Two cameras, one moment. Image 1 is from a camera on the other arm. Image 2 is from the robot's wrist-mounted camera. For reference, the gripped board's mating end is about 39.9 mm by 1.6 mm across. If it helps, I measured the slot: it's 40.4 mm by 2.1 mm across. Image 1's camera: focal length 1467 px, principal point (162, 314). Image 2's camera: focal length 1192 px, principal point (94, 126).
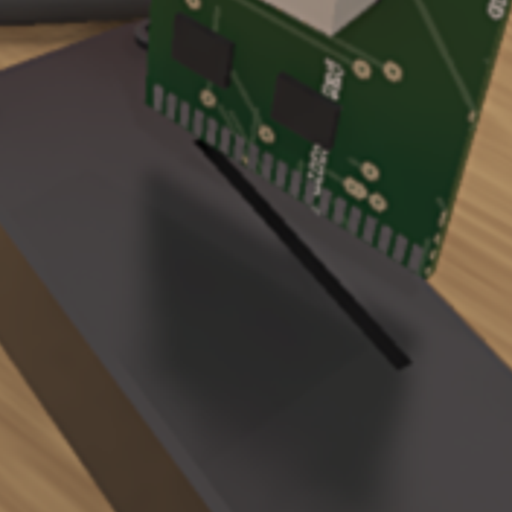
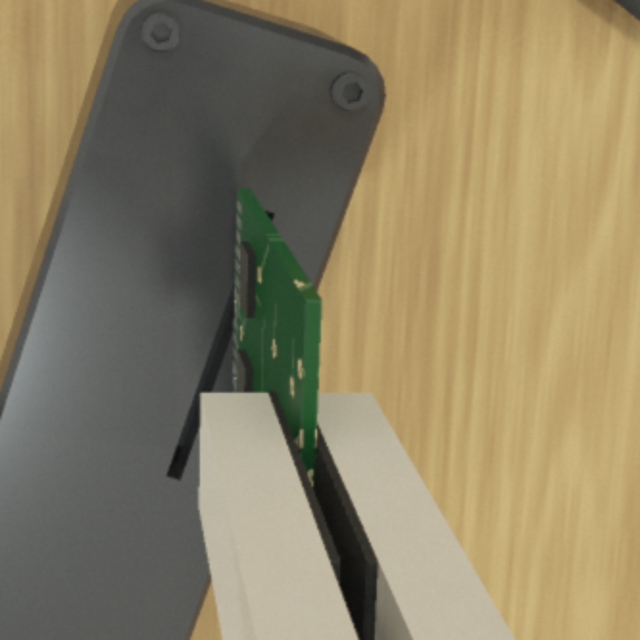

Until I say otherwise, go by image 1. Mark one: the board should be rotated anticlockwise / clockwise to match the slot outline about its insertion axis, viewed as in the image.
clockwise
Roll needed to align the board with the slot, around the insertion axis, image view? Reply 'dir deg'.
cw 18
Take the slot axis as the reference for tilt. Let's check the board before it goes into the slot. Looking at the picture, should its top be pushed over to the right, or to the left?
Left
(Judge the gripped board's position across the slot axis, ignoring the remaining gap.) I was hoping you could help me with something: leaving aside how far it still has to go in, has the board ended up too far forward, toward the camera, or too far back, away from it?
back
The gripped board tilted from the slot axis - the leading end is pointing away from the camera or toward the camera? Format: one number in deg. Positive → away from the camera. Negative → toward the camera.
-1
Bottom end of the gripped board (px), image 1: (282, 185)
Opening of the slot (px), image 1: (295, 245)
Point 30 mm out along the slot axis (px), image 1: (325, 32)
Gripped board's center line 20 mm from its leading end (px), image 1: (306, 42)
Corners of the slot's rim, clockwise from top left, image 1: (192, 141), (207, 135), (413, 363), (397, 371)
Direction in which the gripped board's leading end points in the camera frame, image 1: [-0.06, 0.65, 0.76]
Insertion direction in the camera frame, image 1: [-0.03, 0.65, 0.76]
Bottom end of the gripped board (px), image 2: (239, 333)
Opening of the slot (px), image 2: (219, 347)
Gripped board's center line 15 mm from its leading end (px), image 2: (258, 379)
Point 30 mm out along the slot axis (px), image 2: (249, 445)
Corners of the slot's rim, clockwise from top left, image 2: (259, 208), (274, 213), (180, 480), (165, 476)
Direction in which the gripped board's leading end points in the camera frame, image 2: [-0.03, -0.20, 0.98]
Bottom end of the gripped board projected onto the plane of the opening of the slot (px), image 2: (234, 319)
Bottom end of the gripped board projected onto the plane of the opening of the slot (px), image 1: (278, 218)
